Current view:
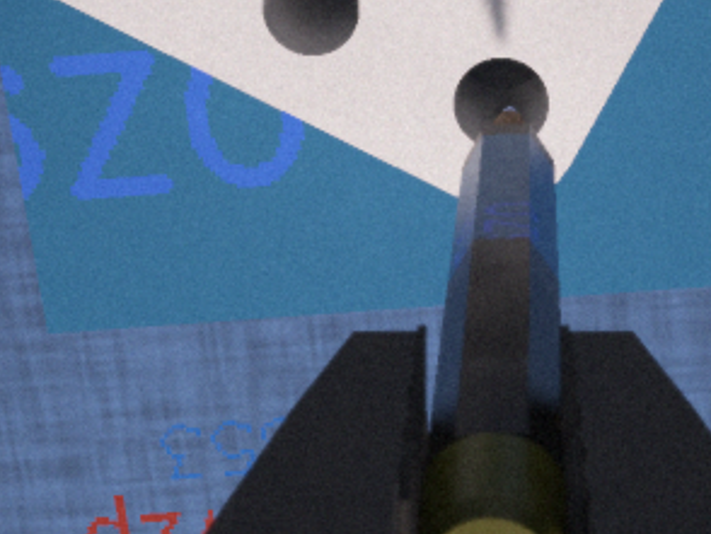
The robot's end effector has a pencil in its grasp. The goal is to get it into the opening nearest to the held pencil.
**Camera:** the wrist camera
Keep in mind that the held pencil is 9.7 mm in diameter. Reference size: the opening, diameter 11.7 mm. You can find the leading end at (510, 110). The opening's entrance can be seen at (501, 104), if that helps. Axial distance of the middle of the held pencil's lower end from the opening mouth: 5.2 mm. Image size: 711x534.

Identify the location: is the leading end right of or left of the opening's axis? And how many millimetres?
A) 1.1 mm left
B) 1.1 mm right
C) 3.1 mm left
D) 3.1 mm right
B
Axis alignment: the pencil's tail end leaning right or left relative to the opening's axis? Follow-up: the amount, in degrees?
Left, 1 degree
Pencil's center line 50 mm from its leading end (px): (504, 258)
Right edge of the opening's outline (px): (549, 104)
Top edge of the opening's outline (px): (501, 57)
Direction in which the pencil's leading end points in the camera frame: [0.02, -0.34, 0.94]
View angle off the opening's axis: 15 degrees
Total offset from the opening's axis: 1.4 mm
